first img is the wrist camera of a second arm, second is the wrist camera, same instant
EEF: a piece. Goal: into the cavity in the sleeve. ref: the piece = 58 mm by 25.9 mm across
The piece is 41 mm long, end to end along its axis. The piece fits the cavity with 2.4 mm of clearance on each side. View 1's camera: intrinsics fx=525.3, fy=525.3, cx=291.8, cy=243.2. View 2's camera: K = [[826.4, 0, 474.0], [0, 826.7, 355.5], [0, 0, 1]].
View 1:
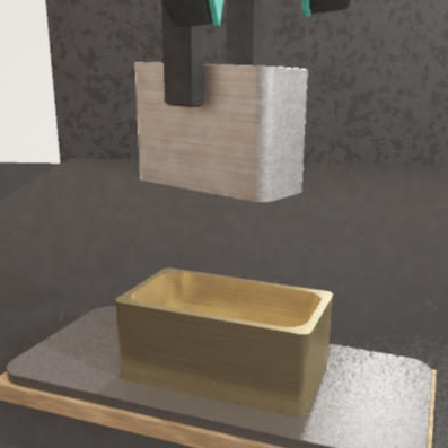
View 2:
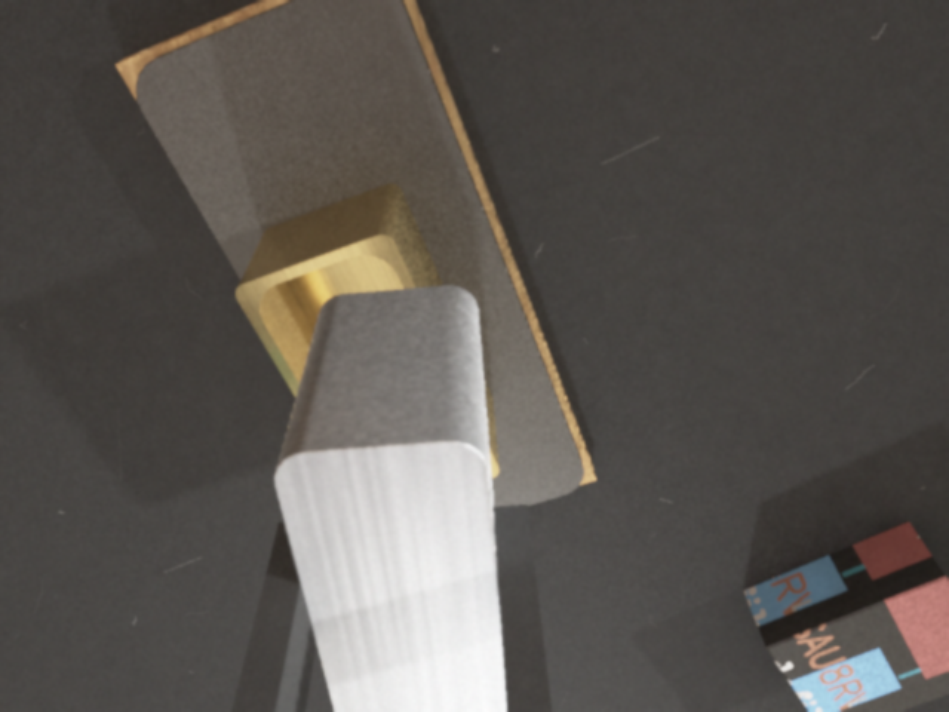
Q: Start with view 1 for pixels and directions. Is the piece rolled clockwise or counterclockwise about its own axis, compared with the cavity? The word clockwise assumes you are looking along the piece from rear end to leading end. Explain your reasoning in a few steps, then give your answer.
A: Across its leading end, its midline runs from (160, 174) to (286, 197)
Matched to the cavity, that would run from (146, 177) to (296, 192)
So it's rolled about 16° clockwise
Final answer: Clockwise
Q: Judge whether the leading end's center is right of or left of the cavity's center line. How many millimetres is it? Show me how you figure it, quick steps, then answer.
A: Leading end at (218, 184), cavity at (227, 296)
Gap along the axis ≈ 35.8 mm
Pushed straight in, it lands at (218, 278)
Its miss has a component of 9.2 px left
Scale that way ≈ 2.78 px/mm
Offset = 9.2 / 2.78 = 3.3 mm
Final answer: Left, 3.3 mm
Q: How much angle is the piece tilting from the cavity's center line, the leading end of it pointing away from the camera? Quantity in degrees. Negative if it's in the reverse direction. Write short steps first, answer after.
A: If it were straight, the piece would be seen about 79° from end-on
It's seen about 79° from end-on
Its rear end leans 79 - 79 = 0°
Final answer: 0
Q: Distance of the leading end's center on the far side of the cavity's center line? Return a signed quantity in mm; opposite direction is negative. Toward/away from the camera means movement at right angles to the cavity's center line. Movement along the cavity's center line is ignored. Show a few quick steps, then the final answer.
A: View 1: leading end at (218, 184), cavity at (227, 296)
View 2: leading end at (415, 434), cavity at (376, 389)
Let g be the gap along the axis, d the offset away from view 1's camera, and s the offset to the right in view 1
s ≈ -3.3 mm
In view 1 it looks 39.8 mm out along the axis: 0.92 g + 0.4 d = 39.8
In view 2 it looks 7.1 mm out along the axis: 0.57 g - 0.66 d + 0.49 s = 7.1
Solving: g = 35.6 mm, d = 17.6 mm
Final answer: 17.6
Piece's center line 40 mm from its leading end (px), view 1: (218, 67)
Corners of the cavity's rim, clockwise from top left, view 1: (123, 299), (168, 270), (325, 293), (303, 330)
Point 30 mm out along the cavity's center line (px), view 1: (228, 212)
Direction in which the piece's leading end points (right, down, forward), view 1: [-0.04, 0.95, 0.30]
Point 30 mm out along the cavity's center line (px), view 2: (365, 476)
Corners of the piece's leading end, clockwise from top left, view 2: (314, 295), (475, 282), (497, 547), (366, 556)
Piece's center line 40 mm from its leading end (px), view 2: (405, 612)
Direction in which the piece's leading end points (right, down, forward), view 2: [-0.03, -0.53, 0.85]
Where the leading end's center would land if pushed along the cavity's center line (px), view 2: (420, 332)
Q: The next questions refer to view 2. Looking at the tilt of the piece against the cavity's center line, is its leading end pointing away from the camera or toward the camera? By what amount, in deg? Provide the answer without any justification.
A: 0°
